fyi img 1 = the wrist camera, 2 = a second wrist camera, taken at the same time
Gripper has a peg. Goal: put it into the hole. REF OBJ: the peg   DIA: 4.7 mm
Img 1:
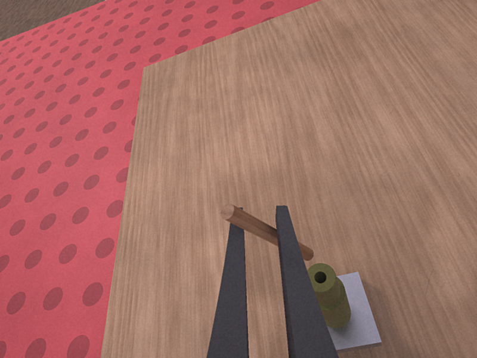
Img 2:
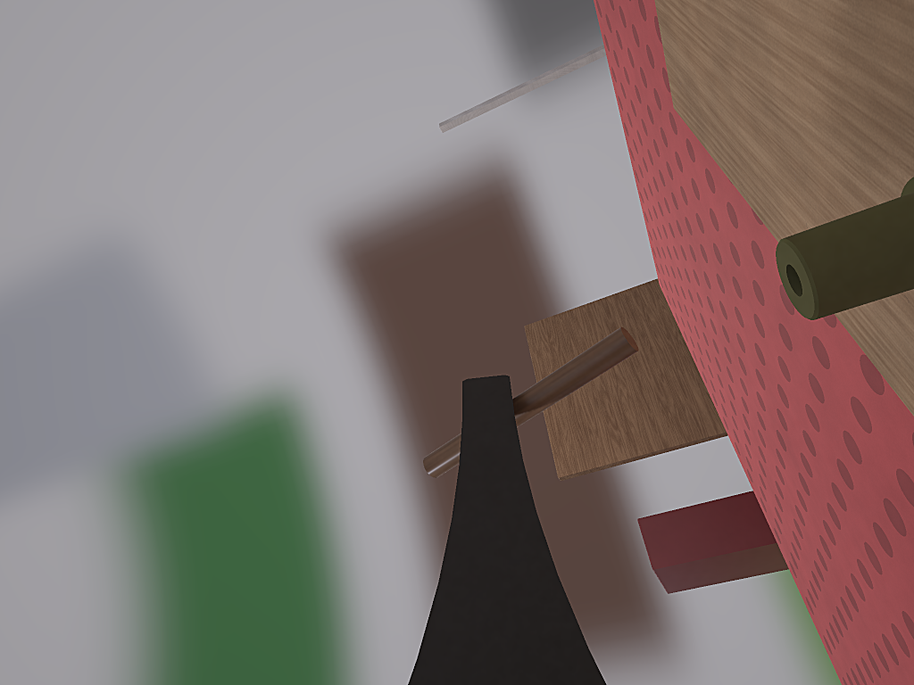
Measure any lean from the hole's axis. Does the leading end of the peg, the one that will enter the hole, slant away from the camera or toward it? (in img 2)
toward

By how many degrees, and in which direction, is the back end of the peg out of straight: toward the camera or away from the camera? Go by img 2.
13.0°, away from the camera

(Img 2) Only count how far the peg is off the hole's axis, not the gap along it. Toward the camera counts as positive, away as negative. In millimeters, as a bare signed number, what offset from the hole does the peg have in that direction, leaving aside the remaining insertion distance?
-0.8

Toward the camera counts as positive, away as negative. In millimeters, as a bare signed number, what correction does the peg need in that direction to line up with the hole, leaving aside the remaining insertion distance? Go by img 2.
0.8

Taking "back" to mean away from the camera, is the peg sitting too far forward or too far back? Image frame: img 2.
too far back

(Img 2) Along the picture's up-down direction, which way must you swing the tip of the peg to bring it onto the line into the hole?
Downward

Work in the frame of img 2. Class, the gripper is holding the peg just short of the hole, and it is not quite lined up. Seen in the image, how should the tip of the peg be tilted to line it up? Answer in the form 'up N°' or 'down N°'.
down 14.7°

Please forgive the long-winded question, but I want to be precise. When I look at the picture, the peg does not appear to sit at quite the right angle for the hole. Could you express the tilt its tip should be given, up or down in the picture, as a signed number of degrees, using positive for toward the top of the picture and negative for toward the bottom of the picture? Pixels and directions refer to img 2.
-14.7°
